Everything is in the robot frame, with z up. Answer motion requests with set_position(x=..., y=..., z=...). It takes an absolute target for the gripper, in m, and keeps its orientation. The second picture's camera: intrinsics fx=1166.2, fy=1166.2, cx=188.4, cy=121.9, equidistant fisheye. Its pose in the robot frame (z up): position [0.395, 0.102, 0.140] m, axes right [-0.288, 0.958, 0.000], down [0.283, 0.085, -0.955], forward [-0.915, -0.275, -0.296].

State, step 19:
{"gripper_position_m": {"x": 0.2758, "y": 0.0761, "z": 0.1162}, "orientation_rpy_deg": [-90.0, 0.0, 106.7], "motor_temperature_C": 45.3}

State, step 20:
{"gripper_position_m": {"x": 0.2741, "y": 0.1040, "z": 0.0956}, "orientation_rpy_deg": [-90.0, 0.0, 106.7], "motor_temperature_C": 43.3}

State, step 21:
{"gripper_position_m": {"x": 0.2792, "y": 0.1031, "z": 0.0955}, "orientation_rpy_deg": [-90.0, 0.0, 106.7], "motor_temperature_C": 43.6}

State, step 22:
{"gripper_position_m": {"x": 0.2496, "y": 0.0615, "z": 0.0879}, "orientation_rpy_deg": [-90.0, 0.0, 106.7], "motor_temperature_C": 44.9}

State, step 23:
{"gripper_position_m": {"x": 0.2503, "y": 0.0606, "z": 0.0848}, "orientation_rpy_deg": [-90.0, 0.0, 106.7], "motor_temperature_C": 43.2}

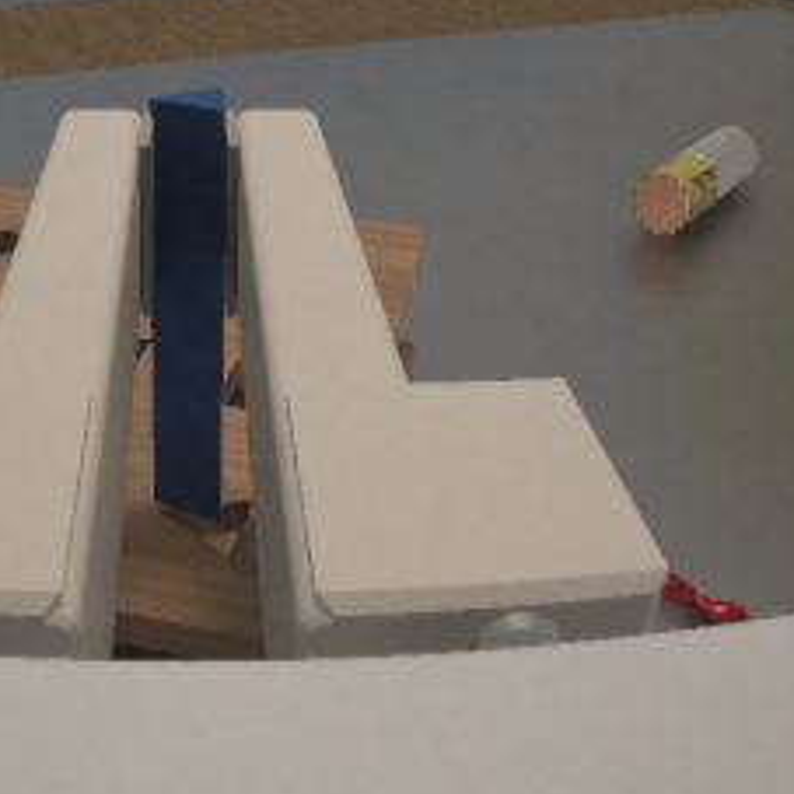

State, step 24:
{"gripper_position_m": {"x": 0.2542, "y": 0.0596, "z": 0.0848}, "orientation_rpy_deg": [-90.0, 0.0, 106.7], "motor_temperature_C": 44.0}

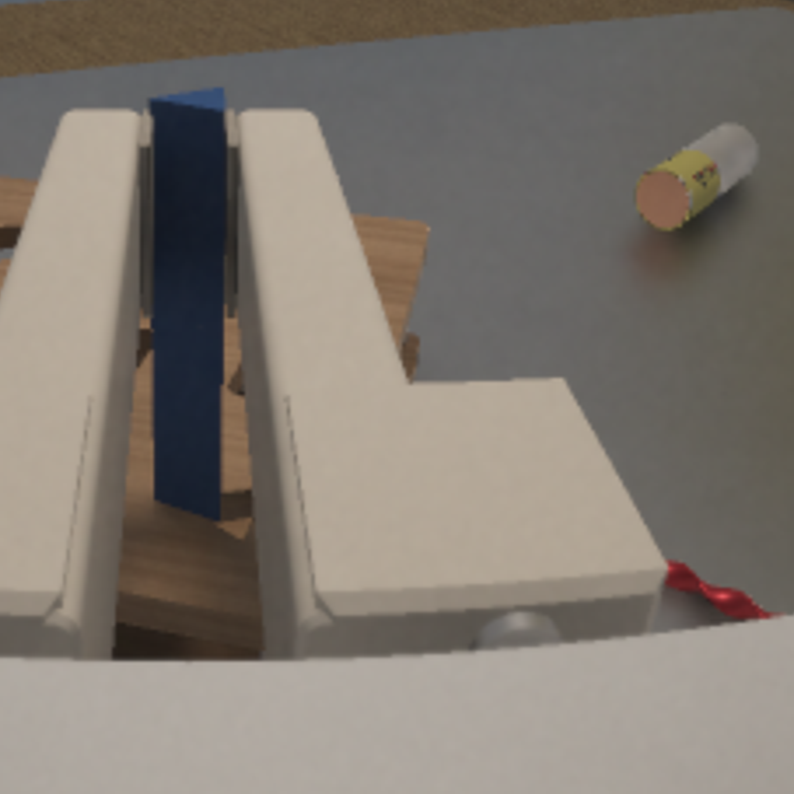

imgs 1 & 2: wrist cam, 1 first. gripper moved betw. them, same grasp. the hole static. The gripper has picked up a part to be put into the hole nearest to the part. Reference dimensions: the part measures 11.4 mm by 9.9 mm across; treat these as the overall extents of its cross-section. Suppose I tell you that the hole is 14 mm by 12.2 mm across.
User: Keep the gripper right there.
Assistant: set_position(x=0.2542, y=0.0596, z=0.0848)

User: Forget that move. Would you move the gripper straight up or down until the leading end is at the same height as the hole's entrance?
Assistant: set_position(x=0.2542, y=0.0596, z=0.0846)

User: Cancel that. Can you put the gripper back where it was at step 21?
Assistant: set_position(x=0.2792, y=0.1031, z=0.0955)
